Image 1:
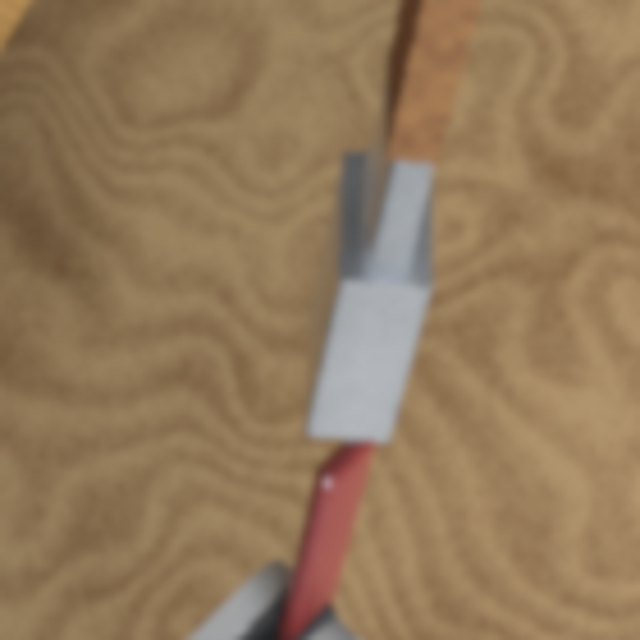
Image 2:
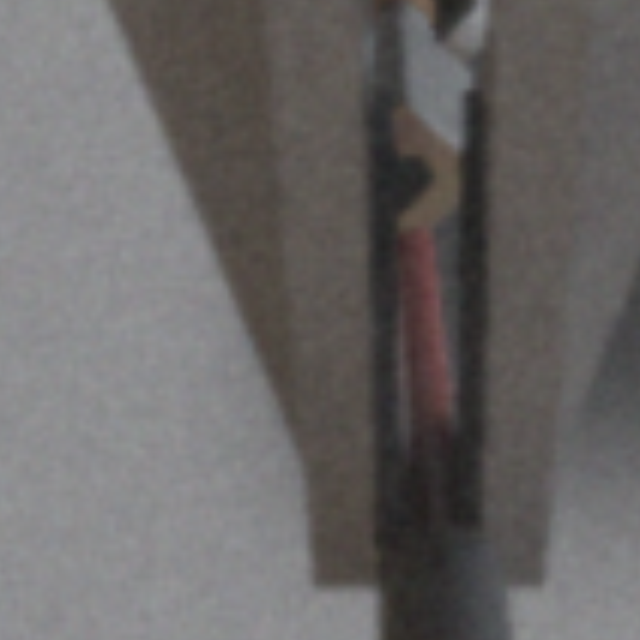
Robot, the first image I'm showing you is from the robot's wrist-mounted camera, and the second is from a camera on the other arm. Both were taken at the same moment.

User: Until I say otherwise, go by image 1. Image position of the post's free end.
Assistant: x=347, y=450
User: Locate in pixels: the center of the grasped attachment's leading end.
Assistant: x=348, y=374
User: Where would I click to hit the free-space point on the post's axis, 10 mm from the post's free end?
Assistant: x=364, y=384
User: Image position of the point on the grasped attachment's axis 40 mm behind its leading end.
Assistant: x=427, y=48
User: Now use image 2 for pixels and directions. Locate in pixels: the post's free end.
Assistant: x=409, y=280
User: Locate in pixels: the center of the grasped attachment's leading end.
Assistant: x=384, y=204
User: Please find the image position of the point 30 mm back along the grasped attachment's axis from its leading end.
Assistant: x=374, y=65
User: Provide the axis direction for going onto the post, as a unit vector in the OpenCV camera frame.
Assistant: [0.04, 0.45, -0.89]
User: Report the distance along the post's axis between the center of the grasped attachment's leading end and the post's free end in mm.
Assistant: 11.0 mm
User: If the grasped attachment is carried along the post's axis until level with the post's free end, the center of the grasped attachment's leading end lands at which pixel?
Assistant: x=388, y=266
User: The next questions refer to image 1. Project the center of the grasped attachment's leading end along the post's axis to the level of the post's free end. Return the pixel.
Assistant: x=330, y=447
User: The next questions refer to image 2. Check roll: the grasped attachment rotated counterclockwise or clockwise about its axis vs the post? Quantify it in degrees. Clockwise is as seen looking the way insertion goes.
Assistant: Counterclockwise, 37 degrees
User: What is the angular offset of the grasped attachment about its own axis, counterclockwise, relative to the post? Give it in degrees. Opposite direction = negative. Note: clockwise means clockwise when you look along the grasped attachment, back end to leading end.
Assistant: +37
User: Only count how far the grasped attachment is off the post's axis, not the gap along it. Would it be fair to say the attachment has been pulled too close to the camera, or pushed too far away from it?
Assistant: pulled
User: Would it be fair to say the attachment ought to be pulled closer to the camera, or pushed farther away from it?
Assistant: pushed
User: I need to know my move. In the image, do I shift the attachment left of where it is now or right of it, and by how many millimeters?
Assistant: Right of it, 1.2 mm
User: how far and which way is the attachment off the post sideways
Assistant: 1.2 mm left
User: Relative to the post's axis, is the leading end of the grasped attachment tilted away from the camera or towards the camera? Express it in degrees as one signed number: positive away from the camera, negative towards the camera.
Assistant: 0
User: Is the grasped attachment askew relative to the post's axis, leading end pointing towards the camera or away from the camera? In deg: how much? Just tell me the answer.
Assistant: 0 degrees
